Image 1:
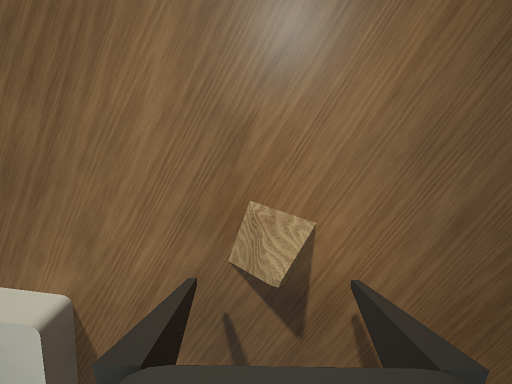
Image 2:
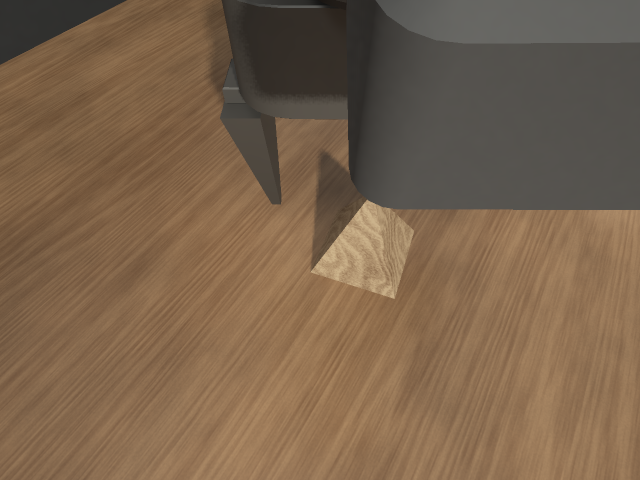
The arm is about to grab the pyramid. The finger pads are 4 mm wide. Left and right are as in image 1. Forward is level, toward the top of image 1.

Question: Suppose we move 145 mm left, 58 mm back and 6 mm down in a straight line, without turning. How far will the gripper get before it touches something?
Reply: About 95 mm
